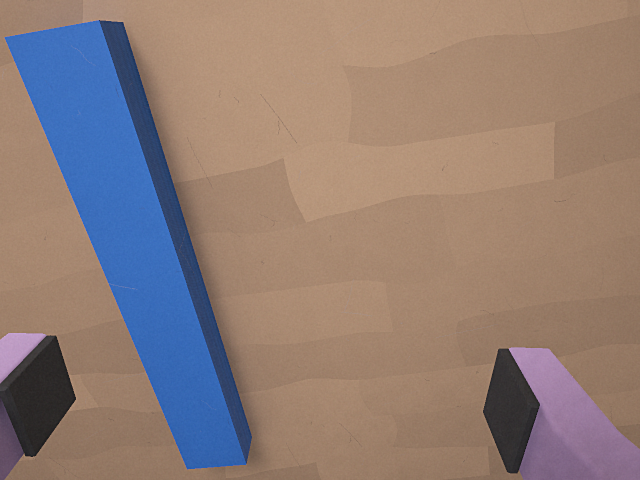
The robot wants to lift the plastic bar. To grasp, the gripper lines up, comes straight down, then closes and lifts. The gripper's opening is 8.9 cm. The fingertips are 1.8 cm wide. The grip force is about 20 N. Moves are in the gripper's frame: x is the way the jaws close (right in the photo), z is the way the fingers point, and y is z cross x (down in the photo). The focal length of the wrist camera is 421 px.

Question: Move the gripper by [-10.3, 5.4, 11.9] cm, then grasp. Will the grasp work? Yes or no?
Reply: No

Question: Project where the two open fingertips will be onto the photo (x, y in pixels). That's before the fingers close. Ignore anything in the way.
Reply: [27, 282] and [195, 286]

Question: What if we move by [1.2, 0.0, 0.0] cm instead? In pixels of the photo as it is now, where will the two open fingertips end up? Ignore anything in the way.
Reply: [124, 369] and [547, 382]

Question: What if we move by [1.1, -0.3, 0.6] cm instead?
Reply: [131, 340] and [534, 352]

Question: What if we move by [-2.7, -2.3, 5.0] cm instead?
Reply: [53, 187] and [353, 193]

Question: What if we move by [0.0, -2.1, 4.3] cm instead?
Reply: [136, 202] and [451, 210]

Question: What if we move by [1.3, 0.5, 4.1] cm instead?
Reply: [191, 288] and [485, 296]

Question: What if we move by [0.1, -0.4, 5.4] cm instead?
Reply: [162, 242] and [438, 248]

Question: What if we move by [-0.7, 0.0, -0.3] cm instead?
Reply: [24, 374] and [457, 387]

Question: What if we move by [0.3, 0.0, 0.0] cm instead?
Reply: [79, 367] and [501, 380]
